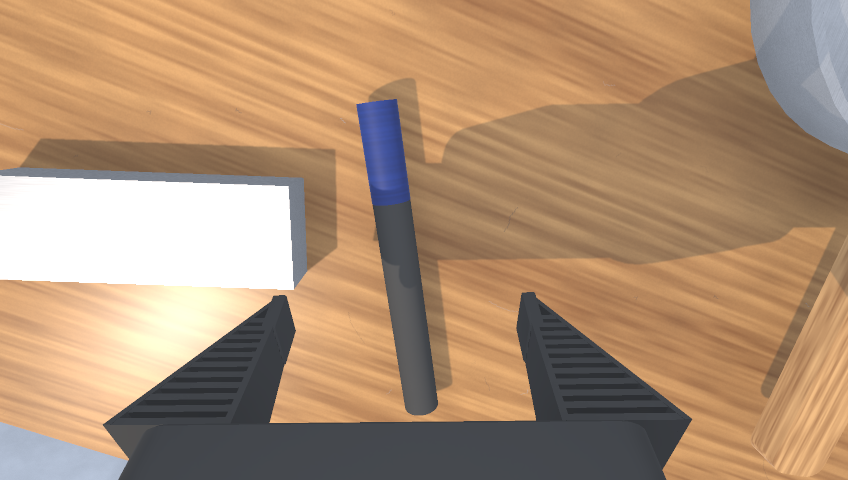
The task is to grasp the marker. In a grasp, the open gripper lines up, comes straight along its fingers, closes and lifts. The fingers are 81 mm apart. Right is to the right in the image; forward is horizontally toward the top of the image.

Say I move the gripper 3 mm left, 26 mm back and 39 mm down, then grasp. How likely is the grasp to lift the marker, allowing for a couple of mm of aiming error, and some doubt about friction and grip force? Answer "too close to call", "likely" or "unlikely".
likely
